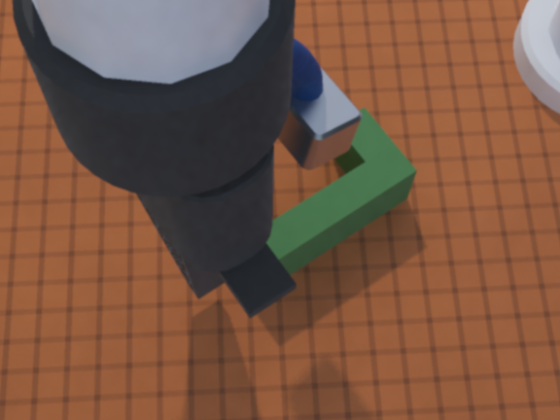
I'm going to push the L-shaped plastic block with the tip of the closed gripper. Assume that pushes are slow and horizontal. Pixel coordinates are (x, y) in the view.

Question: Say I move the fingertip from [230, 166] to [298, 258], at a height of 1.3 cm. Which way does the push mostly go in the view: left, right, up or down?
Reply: down

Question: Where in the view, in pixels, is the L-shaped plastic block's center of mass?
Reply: [338, 201]

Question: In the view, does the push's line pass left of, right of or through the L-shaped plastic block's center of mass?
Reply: Left of it

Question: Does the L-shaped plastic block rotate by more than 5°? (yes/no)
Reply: yes
